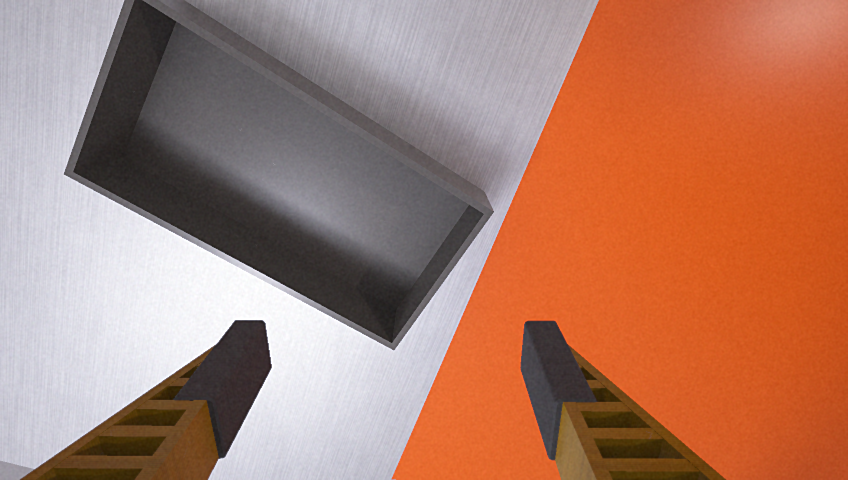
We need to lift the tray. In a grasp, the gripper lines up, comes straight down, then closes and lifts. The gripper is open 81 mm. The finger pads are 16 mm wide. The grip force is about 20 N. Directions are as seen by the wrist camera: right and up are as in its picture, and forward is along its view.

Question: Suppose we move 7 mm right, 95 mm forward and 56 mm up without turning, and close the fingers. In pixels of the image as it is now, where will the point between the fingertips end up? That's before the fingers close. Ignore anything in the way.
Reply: [419, 197]

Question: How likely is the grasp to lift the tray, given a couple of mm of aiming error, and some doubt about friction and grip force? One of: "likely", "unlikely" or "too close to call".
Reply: unlikely
